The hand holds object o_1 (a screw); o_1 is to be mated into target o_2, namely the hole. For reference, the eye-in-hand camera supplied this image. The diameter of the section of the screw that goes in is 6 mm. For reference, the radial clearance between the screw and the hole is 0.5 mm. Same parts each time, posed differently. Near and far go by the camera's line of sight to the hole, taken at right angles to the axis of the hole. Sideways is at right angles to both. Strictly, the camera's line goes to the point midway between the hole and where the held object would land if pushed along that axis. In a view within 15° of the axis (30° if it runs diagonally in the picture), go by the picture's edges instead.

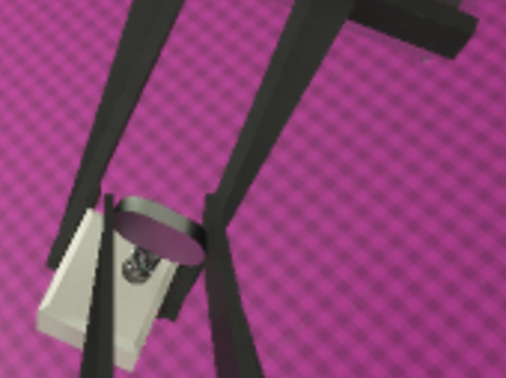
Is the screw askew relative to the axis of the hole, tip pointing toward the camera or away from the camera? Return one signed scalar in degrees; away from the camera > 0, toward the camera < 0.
-3
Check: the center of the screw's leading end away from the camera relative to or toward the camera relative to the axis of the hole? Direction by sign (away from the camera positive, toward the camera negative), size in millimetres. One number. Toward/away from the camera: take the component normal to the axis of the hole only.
-3
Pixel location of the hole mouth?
(137, 269)
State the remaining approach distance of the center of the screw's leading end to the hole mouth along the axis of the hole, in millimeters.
12 mm

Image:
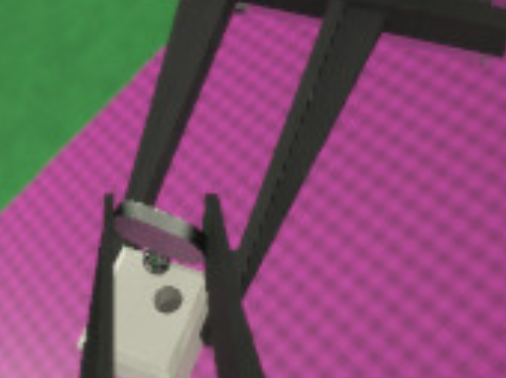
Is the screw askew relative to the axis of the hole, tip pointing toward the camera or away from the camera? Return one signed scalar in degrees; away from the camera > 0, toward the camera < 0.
9
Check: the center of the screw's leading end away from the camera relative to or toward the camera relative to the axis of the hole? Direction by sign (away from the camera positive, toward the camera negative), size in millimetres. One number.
-1
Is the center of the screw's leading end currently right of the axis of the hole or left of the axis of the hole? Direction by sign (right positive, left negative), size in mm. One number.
1
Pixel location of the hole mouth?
(167, 299)
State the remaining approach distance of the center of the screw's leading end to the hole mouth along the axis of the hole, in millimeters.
23 mm

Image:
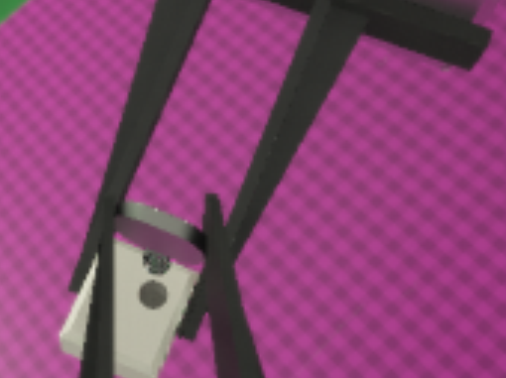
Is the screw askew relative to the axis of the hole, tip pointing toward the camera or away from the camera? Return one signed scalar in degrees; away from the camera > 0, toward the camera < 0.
0
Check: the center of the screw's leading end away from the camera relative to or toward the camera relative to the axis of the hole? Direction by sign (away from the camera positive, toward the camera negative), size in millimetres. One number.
0
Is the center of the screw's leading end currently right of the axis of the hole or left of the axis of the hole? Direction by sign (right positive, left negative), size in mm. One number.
0
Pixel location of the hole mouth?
(153, 294)
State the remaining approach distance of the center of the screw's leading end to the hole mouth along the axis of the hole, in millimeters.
23 mm

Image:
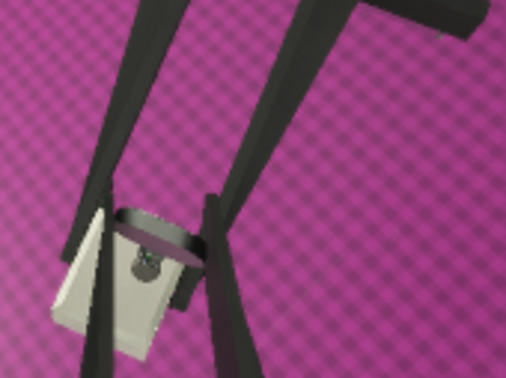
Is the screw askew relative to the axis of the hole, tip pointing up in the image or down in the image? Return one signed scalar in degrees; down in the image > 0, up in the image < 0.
-5
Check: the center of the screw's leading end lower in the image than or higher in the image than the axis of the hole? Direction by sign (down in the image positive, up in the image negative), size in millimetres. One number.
2
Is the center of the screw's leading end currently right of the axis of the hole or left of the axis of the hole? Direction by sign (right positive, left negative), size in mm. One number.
0
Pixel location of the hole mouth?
(146, 268)
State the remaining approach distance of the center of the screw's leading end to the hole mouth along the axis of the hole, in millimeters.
Hard to tell when looking along the axis: roughly 3 to 27 mm. A look from the side would help.

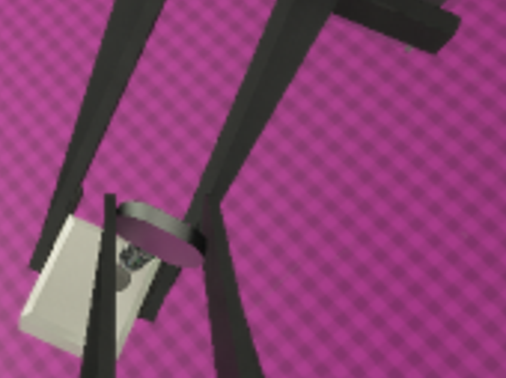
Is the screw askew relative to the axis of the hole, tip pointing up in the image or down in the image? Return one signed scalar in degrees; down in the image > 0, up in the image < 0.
0
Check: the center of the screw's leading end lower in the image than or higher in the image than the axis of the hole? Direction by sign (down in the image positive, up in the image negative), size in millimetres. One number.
0
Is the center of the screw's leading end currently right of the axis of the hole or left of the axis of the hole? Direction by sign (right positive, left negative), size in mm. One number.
2
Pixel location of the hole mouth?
(116, 277)
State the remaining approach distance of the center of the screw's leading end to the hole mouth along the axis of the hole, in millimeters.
Hard to tell when looking along the axis: roughly 2 to 26 mm. A look from the side would help.

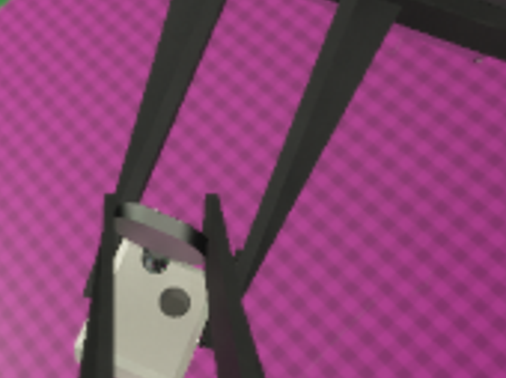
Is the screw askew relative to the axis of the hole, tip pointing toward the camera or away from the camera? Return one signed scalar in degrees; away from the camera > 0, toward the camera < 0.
1
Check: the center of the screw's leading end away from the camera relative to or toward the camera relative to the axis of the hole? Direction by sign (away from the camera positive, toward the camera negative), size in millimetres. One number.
6
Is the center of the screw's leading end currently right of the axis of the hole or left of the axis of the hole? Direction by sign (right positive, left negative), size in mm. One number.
-6
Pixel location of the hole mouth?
(174, 302)
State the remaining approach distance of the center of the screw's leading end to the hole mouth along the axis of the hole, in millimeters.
8 mm

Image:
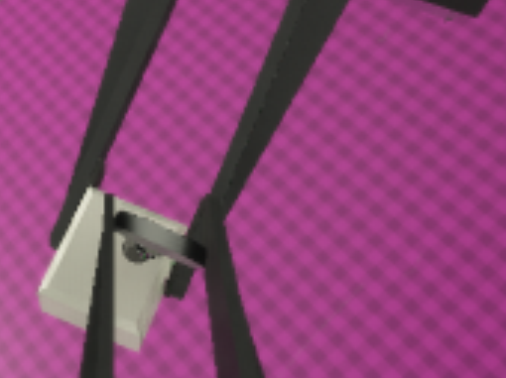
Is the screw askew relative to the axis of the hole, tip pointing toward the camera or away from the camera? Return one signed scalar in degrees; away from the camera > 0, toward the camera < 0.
16
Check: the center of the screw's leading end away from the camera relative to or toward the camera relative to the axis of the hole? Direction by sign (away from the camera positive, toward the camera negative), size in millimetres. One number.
0
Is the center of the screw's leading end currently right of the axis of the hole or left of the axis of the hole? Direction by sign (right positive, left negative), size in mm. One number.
2
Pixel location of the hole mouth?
(138, 248)
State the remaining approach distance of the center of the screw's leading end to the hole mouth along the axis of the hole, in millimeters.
3 mm

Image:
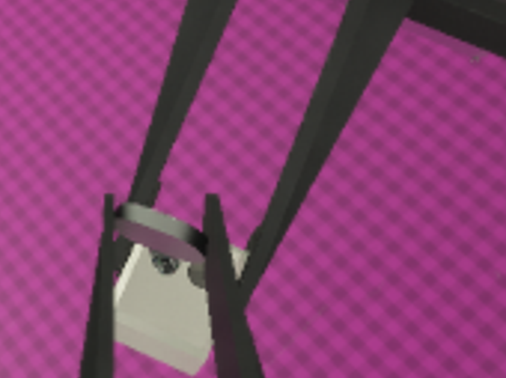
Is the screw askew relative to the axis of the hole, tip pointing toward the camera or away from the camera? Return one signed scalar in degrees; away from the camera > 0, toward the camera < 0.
7
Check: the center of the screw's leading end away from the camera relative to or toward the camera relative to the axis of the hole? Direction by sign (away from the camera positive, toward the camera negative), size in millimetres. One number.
-4
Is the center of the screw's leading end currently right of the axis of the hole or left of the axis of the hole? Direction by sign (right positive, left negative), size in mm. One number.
-8
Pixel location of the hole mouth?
(202, 273)
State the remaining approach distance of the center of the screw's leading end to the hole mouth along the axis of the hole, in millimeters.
7 mm
